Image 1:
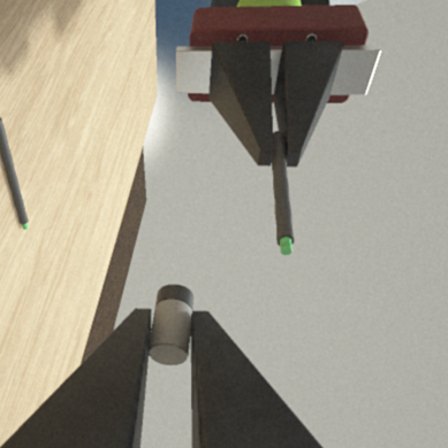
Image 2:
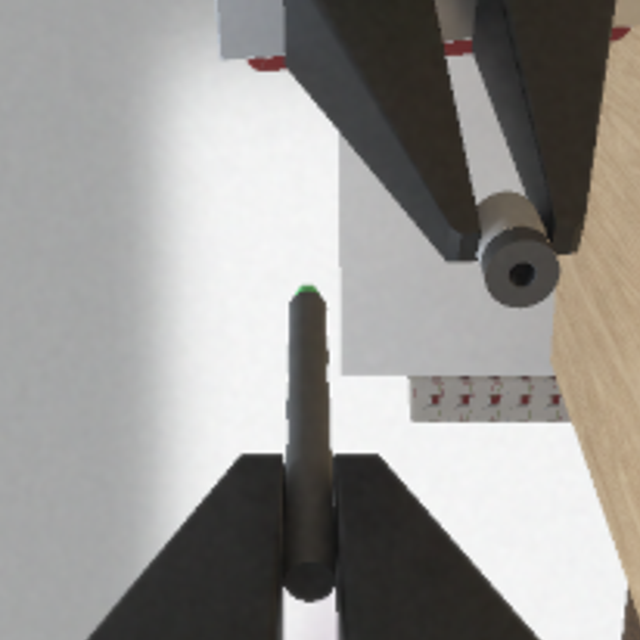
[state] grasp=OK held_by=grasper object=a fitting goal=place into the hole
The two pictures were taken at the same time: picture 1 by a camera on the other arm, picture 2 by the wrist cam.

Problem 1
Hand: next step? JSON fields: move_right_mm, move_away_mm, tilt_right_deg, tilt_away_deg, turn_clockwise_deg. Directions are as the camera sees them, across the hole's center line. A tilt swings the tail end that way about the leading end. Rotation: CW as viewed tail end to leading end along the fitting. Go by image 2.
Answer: {"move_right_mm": 34.5, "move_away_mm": 13.6, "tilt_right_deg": 0, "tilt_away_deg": 0, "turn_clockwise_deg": 0}
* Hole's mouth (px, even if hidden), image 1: x=175, y=296
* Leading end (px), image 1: x=286, y=251
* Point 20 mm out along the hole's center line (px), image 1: x=180, y=254
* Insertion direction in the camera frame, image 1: [-0.15, 0.77, -0.62]
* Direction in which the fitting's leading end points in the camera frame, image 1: [-0.15, 0.77, -0.62]
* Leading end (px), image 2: x=307, y=294
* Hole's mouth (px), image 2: x=522, y=274
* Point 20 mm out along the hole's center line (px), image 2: x=542, y=326
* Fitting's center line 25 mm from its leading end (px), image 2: x=308, y=369
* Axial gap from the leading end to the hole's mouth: 0.0188 m
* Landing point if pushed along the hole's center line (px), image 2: x=307, y=247
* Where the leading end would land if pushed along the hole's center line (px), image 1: x=289, y=292
